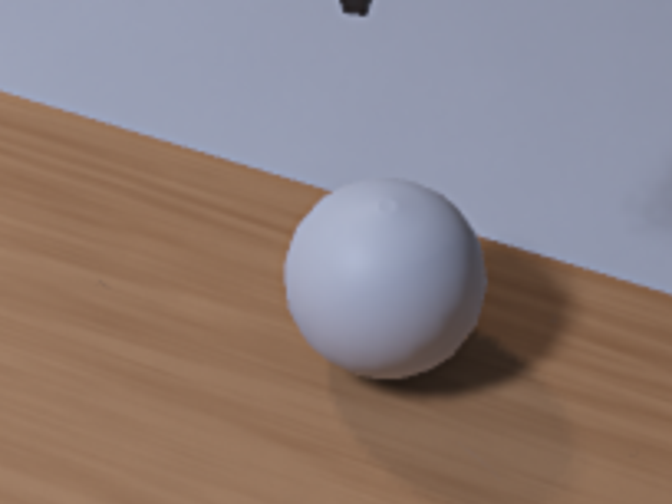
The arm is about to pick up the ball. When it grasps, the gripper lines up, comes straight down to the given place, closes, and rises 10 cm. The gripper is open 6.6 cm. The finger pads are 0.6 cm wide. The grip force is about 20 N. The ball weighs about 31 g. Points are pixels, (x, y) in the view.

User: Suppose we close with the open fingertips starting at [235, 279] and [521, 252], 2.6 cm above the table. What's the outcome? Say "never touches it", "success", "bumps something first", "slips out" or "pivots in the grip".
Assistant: success
